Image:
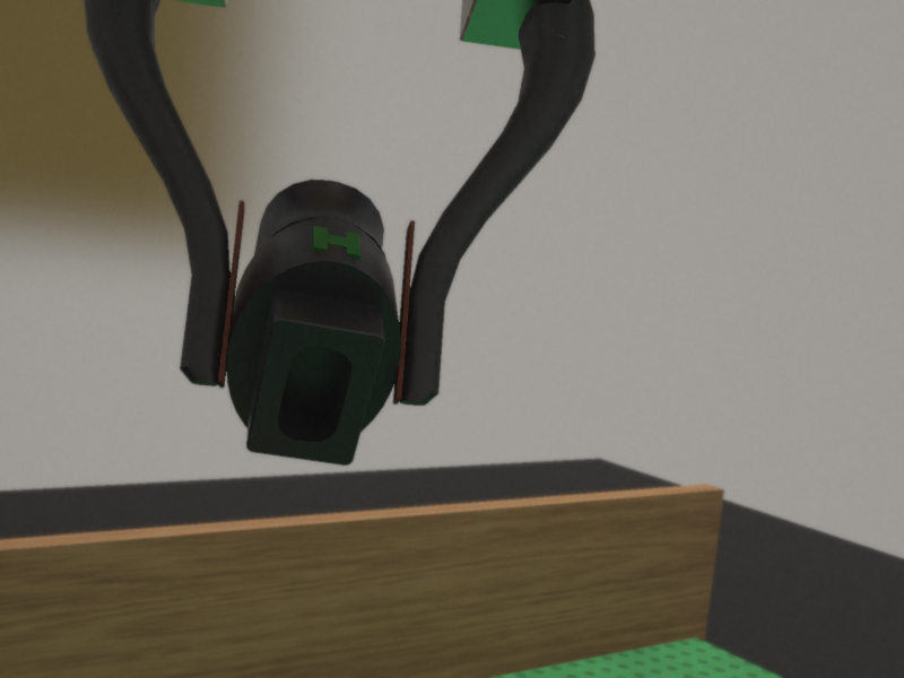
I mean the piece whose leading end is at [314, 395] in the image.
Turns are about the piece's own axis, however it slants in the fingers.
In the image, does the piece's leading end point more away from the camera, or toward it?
toward
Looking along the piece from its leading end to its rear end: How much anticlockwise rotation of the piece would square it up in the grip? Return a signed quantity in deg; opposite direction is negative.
+5.5
